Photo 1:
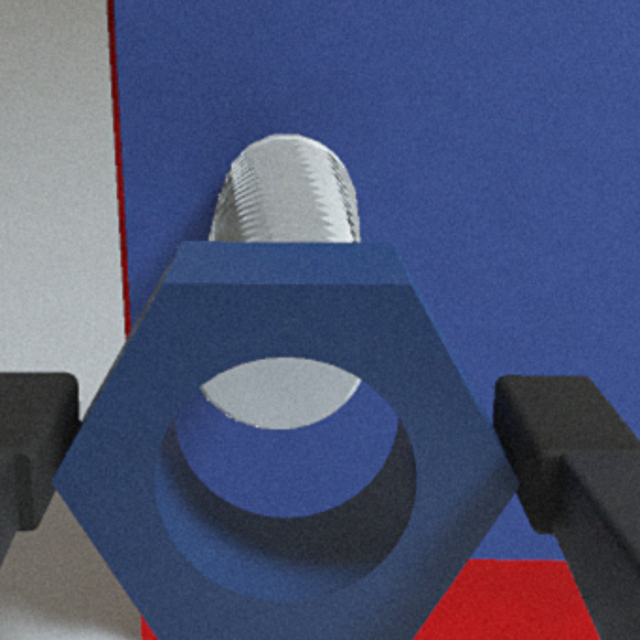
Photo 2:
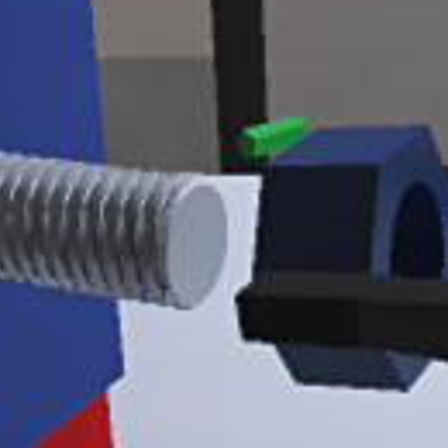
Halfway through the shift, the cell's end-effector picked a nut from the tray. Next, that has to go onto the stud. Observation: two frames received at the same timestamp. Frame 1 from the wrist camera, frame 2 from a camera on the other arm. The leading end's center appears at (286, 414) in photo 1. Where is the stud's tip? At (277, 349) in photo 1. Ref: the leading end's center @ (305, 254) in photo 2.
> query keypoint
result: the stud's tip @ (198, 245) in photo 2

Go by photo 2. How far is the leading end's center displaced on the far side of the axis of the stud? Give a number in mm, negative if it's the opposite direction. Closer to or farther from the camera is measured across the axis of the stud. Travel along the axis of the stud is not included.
+1

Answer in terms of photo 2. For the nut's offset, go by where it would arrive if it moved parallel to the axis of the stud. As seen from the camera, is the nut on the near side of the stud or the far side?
far

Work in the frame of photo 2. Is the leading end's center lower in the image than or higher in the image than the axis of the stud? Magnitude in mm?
Higher, 1 mm

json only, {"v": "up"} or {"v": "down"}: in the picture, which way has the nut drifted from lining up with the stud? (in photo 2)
{"v": "up"}

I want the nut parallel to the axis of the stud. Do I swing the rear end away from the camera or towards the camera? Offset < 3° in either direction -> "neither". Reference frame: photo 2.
neither

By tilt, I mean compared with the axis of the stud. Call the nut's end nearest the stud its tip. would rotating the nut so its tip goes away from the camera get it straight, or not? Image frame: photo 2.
no

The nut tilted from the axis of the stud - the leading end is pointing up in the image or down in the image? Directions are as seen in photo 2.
Down
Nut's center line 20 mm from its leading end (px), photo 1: (285, 482)
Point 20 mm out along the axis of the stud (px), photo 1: (272, 418)
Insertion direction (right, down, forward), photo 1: [0.02, -0.43, 0.90]
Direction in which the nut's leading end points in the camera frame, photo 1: [0.01, -0.32, 0.95]
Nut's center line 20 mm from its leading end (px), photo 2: (416, 256)
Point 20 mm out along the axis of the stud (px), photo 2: (301, 260)
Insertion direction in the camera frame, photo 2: [-0.89, -0.14, 0.42]
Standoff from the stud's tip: 20 mm
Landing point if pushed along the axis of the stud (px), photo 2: (202, 239)
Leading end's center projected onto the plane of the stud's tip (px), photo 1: (289, 345)

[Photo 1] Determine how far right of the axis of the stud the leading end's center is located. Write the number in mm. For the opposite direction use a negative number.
+1

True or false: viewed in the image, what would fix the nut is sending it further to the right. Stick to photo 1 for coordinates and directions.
False
